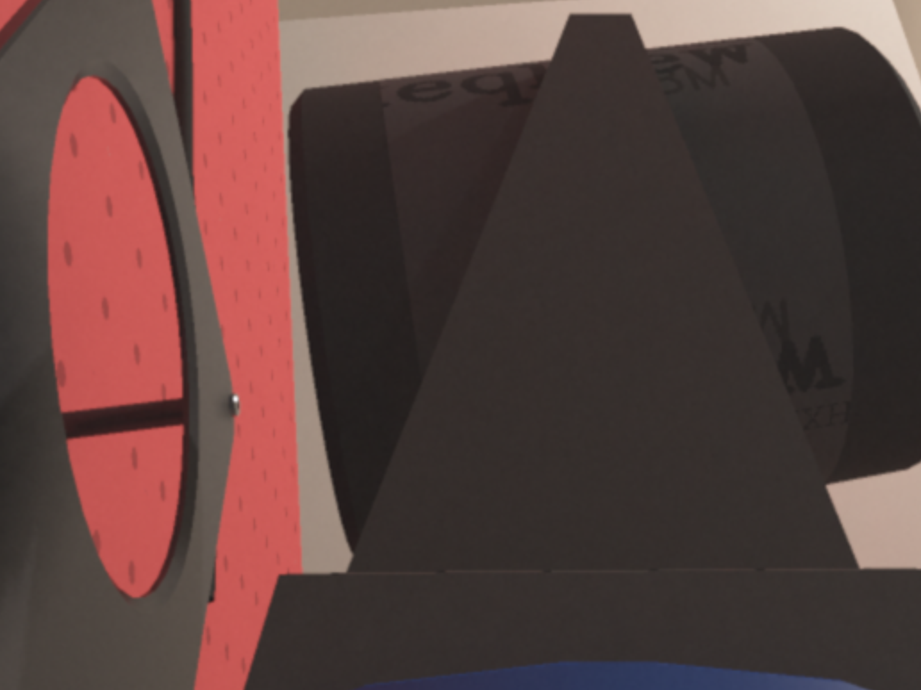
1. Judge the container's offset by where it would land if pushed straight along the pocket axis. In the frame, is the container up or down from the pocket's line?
It's down from the line in the frame.
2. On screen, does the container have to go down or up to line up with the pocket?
Up
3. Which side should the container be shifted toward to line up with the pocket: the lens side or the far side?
the lens side
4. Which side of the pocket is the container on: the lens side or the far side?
the far side
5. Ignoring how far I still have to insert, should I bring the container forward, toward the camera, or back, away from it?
I should bring it forward.
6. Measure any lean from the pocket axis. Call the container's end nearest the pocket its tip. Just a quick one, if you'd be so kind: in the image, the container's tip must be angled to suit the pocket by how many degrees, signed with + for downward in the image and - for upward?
-2°
